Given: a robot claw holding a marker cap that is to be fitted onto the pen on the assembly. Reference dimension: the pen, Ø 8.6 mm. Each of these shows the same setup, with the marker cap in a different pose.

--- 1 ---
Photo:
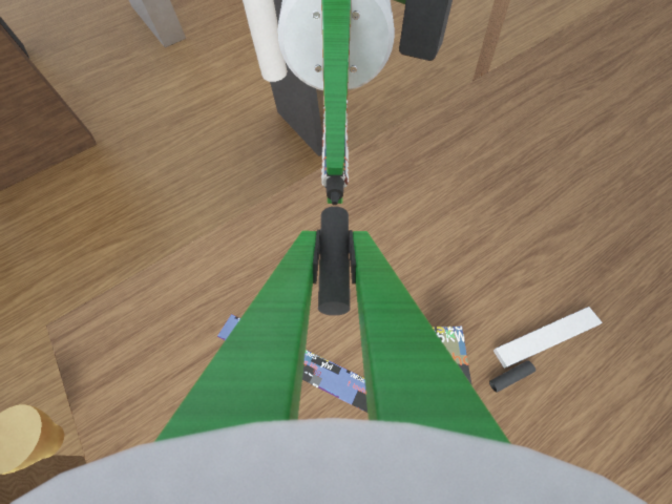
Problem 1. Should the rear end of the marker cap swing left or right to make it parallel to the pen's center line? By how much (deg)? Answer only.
0°
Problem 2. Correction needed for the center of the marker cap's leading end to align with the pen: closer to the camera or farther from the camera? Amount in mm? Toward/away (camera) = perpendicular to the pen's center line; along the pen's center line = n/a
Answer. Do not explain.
0.0 mm
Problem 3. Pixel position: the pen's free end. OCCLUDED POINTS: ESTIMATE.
(334, 203)
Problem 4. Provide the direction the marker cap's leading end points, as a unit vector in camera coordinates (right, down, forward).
[0.00, -0.83, 0.55]

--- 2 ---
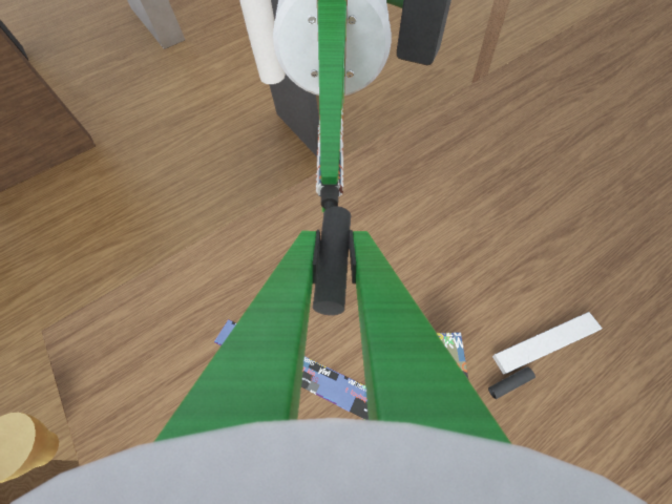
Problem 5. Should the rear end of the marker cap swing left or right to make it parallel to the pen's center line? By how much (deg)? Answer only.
4° right
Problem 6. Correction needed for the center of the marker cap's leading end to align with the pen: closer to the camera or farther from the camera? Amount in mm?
0.4 mm closer
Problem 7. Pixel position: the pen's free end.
(329, 213)
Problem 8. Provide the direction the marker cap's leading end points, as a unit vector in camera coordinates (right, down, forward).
[0.07, -0.83, 0.55]

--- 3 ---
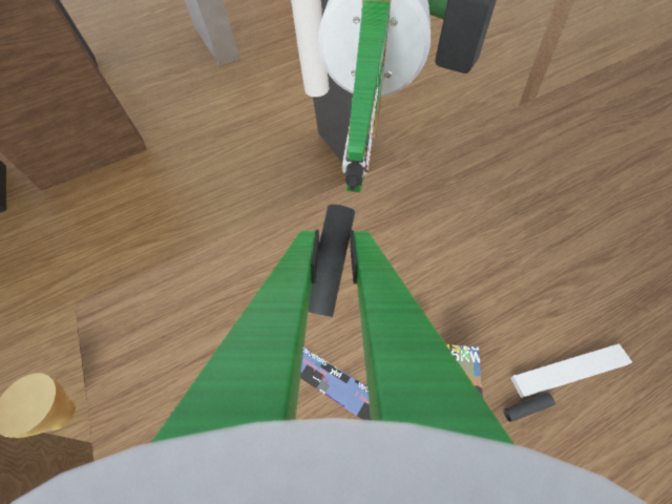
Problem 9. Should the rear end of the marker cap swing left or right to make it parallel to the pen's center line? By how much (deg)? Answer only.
3° right
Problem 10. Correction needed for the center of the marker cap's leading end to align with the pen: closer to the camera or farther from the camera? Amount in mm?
2.7 mm farther
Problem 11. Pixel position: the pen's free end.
(352, 188)
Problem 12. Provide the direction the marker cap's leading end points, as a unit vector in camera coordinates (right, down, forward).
[0.21, -0.97, 0.12]

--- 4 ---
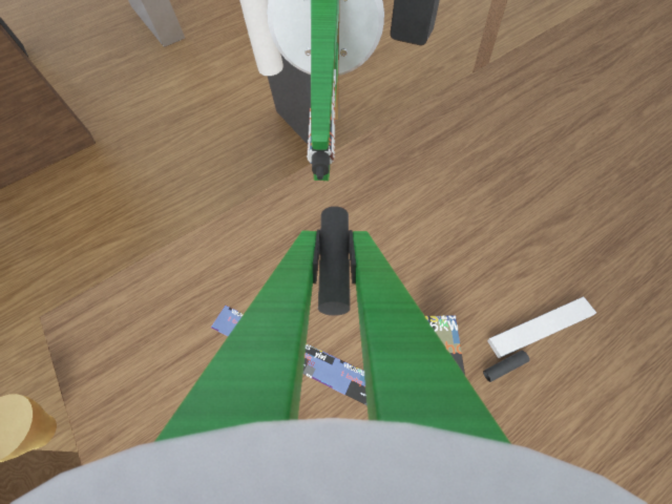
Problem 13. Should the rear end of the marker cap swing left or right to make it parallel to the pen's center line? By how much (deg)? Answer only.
0°
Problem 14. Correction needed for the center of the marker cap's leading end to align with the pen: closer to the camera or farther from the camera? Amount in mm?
6.8 mm closer
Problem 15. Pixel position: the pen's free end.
(320, 178)
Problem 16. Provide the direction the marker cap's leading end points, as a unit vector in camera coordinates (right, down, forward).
[0.00, -0.83, 0.55]

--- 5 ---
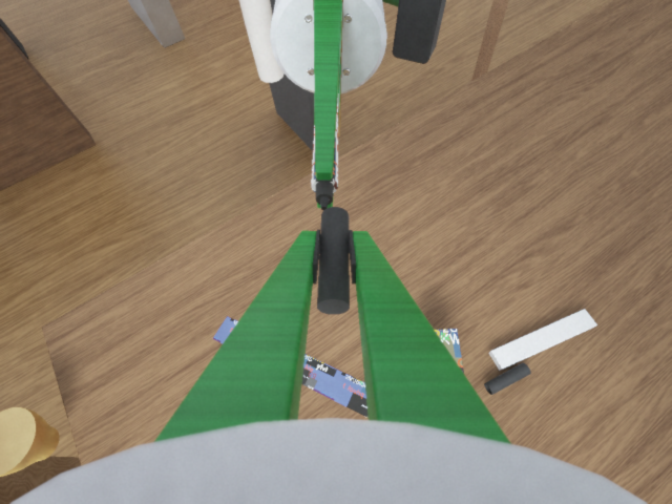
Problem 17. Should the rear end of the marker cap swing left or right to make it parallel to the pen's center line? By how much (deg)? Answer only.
1° right
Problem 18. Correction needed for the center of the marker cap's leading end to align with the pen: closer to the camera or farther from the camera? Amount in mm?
0.6 mm farther
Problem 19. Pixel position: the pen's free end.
(324, 208)
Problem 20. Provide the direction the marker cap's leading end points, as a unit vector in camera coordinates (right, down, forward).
[0.01, -0.81, 0.59]

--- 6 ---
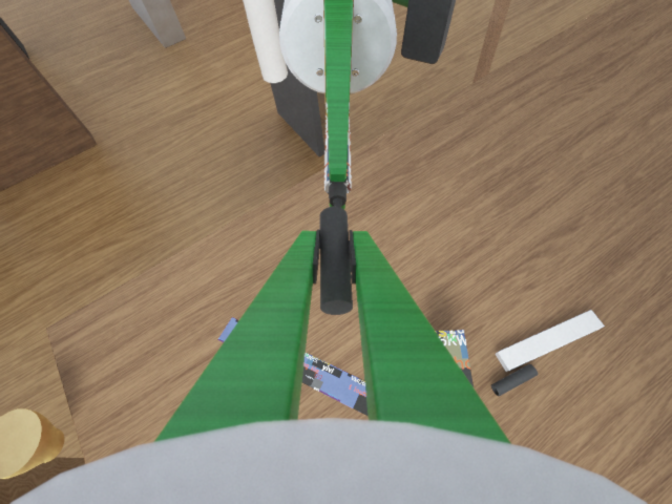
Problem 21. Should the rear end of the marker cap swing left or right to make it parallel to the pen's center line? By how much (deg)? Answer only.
2° left
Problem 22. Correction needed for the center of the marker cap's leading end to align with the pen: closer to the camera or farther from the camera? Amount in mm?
0.1 mm farther
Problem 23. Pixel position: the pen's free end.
(337, 210)
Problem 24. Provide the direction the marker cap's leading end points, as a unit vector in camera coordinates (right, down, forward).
[-0.03, -0.82, 0.57]
